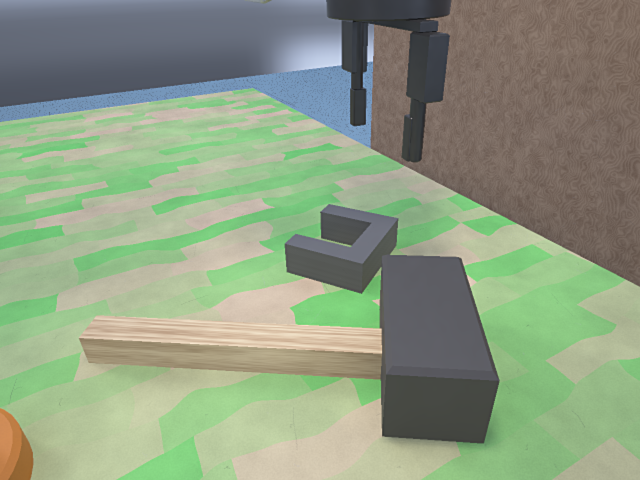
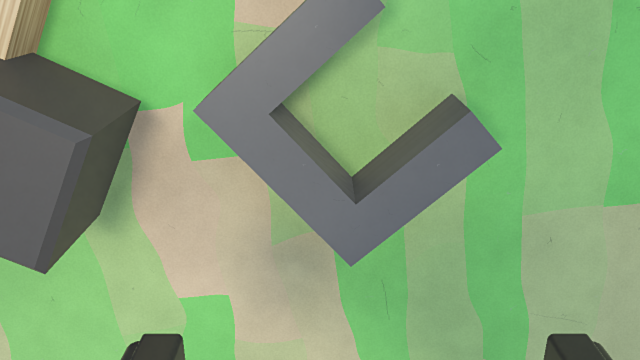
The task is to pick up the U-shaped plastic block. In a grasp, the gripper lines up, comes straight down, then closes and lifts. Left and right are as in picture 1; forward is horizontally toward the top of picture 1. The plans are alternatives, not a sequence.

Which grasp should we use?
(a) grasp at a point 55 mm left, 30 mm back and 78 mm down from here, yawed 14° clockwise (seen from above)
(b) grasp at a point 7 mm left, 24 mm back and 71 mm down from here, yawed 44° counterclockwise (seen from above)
(a)
